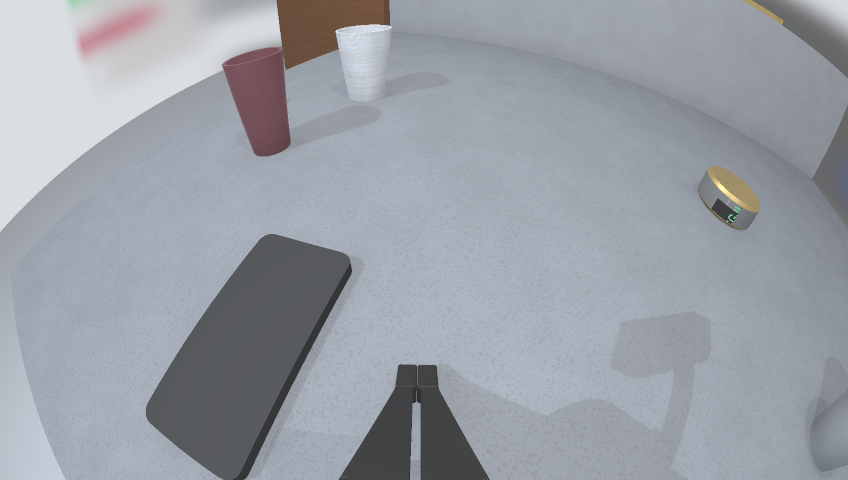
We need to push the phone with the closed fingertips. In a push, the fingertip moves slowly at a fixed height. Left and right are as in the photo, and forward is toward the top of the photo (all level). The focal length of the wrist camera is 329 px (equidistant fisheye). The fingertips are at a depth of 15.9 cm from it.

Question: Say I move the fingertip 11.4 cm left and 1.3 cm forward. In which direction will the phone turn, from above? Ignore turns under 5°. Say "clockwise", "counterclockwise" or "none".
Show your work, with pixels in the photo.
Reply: The push goes from (417, 372) to (226, 334).
In the photo, it goes mostly left.
The center of mass is at (247, 339).
The push's line passes through the center of mass.
Pushing left, through the center of mass, slides it with almost no turn.
Answer: none

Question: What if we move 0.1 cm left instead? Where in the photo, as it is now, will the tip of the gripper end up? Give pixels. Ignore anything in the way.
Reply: (416, 372)
